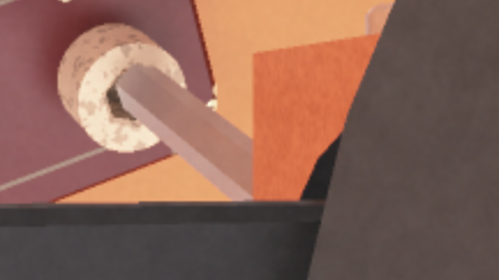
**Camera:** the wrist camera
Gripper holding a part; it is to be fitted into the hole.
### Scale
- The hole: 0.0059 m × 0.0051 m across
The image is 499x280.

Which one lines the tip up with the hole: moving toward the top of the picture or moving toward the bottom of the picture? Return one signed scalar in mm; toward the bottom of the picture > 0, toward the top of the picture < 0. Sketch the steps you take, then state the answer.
Tip at [138, 86], hole at [132, 98]
Gap along the axis ≈ 1.8 mm
Pushed straight in, it lands at [132, 81]
Its miss has a component of 16.8 px toward the top of the picture
Scale that way ≈ 8.93 px/mm
Offset = 16.8 / 8.93 = 1.9 mm
Answer: 1.9
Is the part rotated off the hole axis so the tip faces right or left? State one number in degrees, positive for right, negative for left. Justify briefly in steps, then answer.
Tip at [138, 86]
20 mm back along its center line: [210, 144]
If it were straight, that would be at [208, 151]
The difference has a component of 2.1 px right
At about 10.05 px/mm, that's 2.1 / 10.05 = 0.2 mm
Its rear end leans asin(0.2 / 20) = 1° that way, so its tip points left
Answer: -1
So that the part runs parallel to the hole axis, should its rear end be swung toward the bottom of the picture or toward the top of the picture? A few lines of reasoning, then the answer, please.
Tip at [138, 86]
20 mm back along its center line: [210, 144]
If it were straight, that would be at [208, 151]
The difference has a component of 6.9 px toward the top of the picture
At about 9.95 px/mm, that's 6.9 / 9.95 = 0.7 mm
Its rear end leans asin(0.7 / 20) = 2° that way, so its tip points toward the bottom of the picture
Answer: down
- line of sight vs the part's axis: 25°
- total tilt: 2°
